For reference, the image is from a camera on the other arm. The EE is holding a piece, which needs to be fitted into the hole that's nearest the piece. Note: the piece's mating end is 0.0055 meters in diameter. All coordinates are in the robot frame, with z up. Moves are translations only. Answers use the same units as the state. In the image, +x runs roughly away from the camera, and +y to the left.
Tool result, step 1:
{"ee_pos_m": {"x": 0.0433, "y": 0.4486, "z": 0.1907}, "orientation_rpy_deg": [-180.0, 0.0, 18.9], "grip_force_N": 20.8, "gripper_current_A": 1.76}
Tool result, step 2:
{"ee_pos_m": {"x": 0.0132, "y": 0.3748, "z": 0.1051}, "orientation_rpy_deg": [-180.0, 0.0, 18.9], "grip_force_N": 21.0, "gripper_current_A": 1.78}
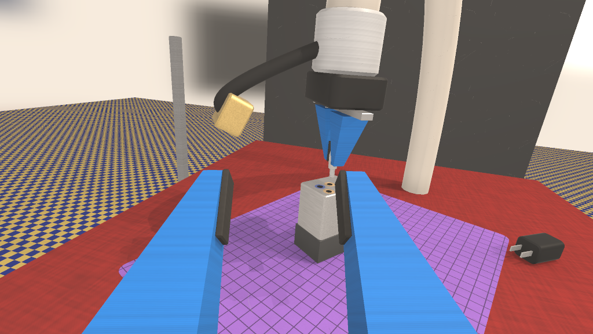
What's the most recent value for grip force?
21.0 N
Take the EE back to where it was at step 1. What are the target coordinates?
{"x": 0.0433, "y": 0.4486, "z": 0.1907}
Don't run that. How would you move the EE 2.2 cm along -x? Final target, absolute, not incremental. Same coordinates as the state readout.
{"x": -0.0088, "y": 0.3748, "z": 0.1051}
